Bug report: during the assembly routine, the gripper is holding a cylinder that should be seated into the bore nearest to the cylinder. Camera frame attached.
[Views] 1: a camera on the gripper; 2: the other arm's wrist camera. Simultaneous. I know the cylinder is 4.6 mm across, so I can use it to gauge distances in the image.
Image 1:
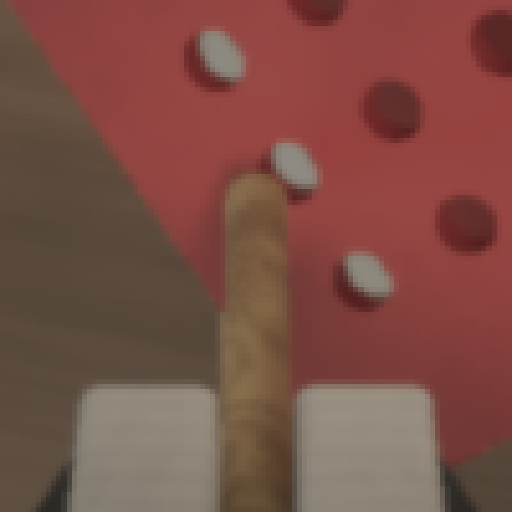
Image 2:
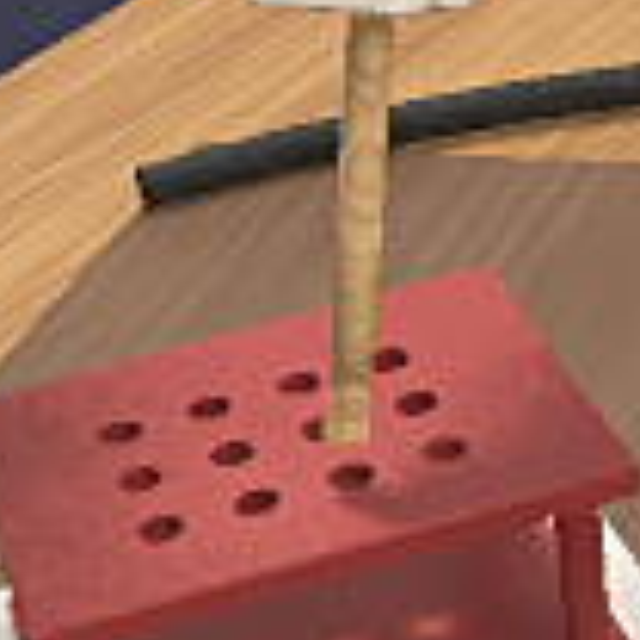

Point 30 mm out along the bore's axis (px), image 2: [310, 216]

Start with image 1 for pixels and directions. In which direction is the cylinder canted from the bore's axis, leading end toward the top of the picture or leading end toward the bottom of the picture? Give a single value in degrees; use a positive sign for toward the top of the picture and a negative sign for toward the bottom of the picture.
+4
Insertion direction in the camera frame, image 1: [0.36, -0.49, 0.79]
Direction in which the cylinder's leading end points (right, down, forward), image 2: [-0.05, 0.94, 0.33]
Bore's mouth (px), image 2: [350, 475]
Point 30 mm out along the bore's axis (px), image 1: [137, 328]
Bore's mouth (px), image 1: [288, 173]
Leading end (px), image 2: [345, 439]
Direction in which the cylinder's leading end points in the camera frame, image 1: [0.00, -0.58, 0.82]

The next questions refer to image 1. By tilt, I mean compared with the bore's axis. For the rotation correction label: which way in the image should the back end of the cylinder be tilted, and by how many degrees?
Left, 21°

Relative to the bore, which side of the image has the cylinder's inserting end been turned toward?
Left
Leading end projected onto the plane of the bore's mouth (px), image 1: [279, 177]
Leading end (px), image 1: [256, 200]
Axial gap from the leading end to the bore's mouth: 5 mm
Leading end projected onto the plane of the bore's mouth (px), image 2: [351, 480]
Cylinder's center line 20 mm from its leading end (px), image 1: [256, 327]
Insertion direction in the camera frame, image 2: [0.15, 0.79, 0.60]

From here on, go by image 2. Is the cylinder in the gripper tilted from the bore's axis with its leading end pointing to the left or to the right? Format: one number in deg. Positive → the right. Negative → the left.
-12

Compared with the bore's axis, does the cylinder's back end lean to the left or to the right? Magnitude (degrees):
12 degrees right

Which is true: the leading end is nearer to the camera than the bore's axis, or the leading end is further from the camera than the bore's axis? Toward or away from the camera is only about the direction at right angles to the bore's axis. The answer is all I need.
Nearer

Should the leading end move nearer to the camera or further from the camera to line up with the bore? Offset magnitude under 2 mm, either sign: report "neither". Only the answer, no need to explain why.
neither
